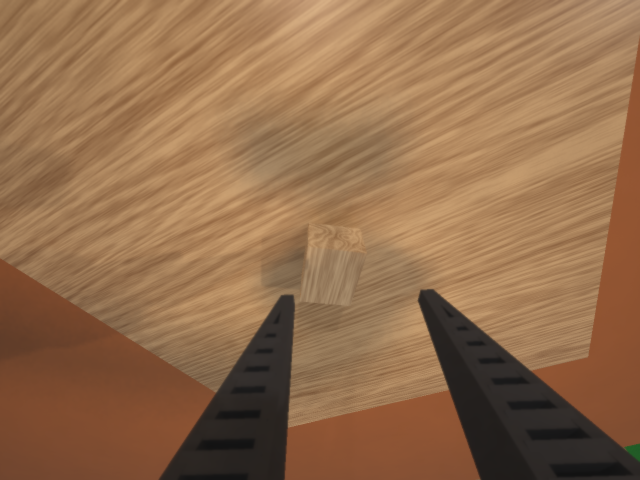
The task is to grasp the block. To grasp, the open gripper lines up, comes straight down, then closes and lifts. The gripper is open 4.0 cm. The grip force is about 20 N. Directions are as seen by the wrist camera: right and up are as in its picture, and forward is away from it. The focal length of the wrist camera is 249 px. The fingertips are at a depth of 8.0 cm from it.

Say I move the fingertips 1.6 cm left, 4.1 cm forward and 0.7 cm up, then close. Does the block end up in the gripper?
No.

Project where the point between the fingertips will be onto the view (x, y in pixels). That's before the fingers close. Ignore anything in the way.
(311, 262)

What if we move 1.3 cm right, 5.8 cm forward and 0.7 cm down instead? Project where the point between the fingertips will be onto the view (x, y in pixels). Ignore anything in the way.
(364, 286)

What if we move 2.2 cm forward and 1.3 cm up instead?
(348, 254)
